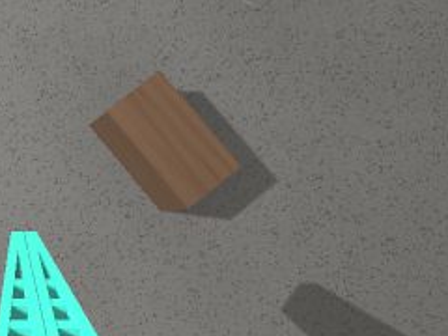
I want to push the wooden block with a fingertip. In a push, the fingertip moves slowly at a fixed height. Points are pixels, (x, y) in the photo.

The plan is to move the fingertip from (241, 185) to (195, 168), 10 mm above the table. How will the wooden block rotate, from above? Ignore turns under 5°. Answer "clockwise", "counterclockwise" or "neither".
neither
